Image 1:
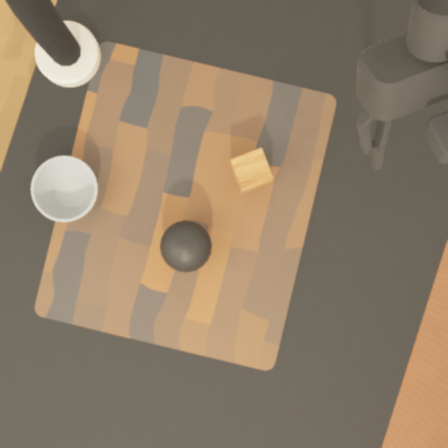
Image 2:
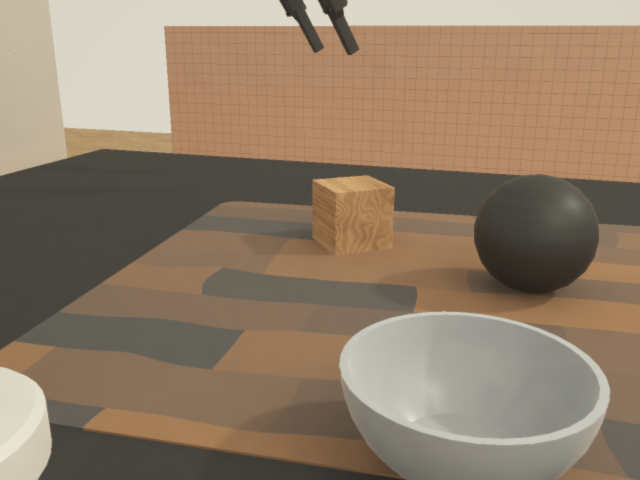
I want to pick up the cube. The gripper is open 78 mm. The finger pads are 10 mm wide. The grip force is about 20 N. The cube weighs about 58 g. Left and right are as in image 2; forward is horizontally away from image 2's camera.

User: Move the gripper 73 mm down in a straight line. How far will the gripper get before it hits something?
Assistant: All the way
